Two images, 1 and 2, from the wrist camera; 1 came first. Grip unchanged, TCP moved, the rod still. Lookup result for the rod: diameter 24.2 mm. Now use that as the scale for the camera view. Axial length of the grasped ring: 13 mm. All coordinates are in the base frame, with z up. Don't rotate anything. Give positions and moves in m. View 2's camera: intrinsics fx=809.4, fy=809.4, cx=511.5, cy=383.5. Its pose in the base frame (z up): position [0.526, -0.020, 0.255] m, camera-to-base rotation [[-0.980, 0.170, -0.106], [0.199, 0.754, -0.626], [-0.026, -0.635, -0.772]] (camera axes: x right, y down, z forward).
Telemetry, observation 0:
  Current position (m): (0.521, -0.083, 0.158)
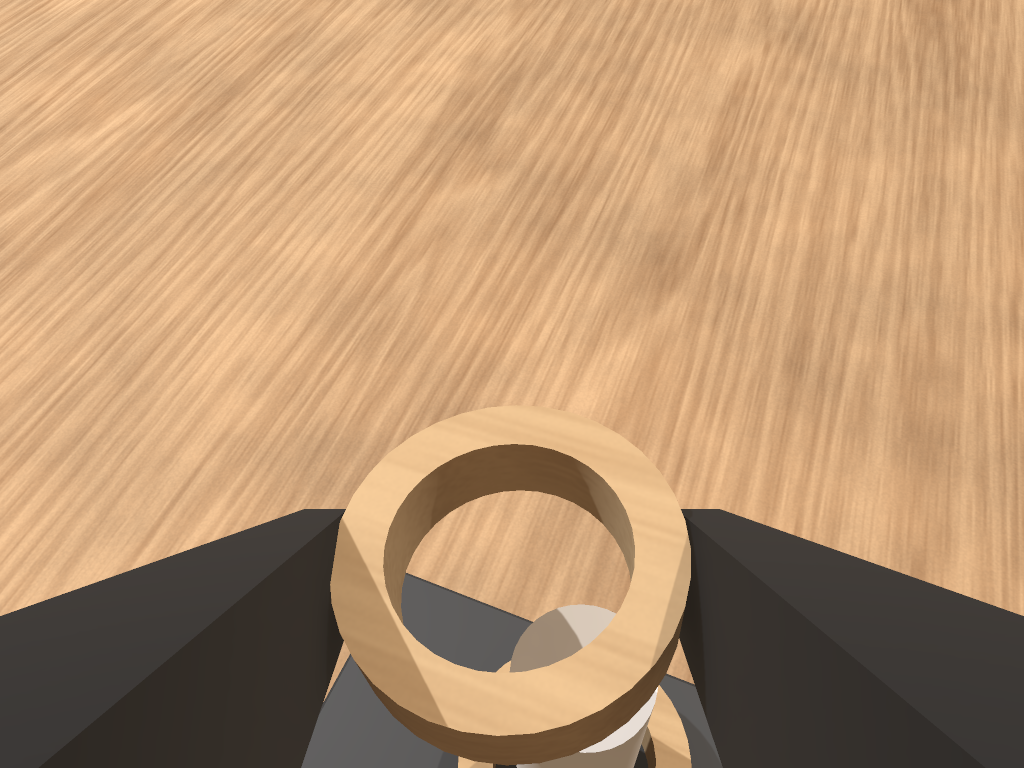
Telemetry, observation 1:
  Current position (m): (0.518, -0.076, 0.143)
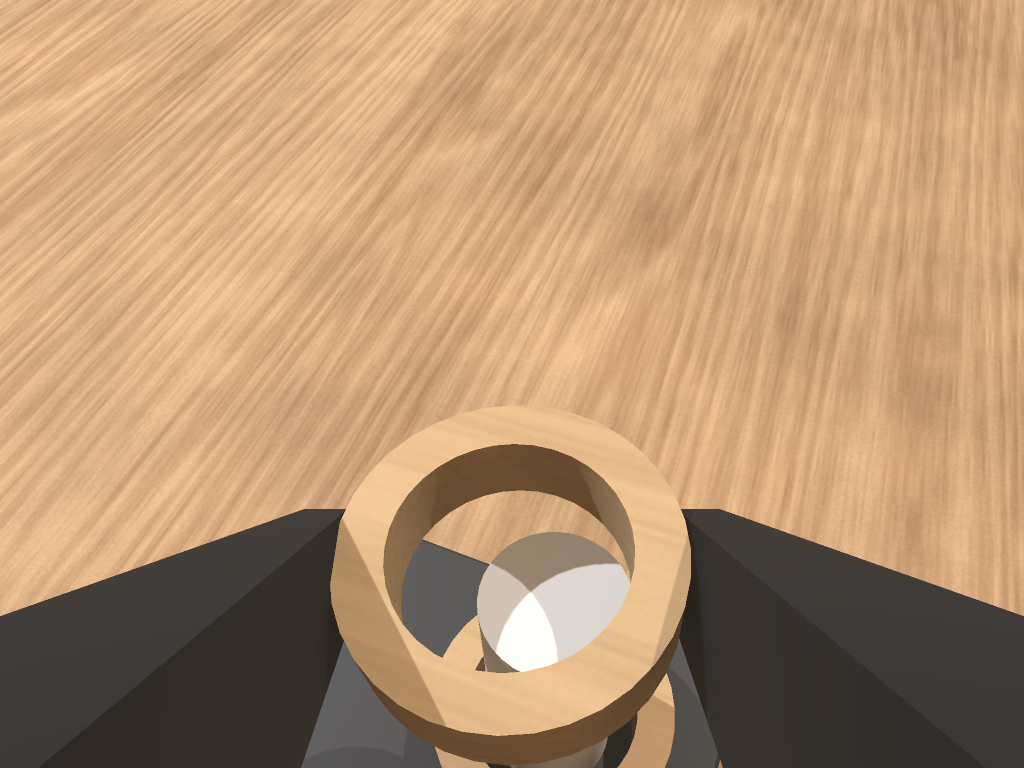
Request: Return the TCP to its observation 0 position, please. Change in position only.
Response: (0.003, -0.007, 0.015)

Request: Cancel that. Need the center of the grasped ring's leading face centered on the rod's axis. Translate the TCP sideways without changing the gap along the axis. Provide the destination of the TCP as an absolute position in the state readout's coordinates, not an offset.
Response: (0.512, -0.076, 0.143)
